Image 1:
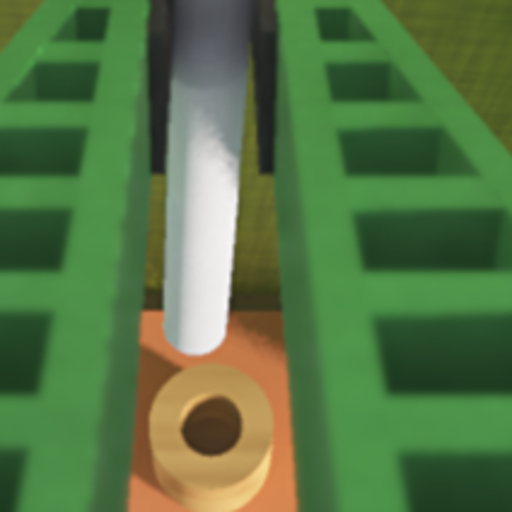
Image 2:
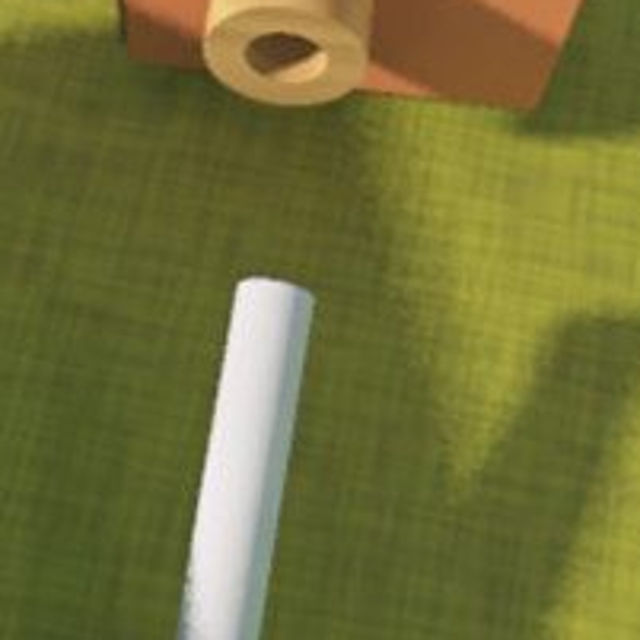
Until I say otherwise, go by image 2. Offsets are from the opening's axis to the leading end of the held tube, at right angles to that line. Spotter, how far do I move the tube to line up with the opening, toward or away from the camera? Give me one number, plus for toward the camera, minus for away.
+4.0 mm
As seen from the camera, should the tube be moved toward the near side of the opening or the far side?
near
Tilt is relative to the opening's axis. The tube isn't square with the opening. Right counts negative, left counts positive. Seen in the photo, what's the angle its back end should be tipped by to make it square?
-3°
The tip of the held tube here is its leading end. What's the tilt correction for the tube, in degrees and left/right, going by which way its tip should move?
3° left
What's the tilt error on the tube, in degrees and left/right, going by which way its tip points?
3° right
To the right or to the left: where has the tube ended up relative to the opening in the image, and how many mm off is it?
To the right, 2.4 mm
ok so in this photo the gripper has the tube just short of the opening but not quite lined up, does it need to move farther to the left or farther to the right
farther to the left
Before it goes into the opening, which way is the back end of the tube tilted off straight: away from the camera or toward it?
The back end is tilted 11° away from the camera.
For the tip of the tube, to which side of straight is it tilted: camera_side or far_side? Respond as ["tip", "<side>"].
["tip", "camera_side"]
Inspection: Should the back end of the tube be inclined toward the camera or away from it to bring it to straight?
The back end should be inclined 11° toward the camera.
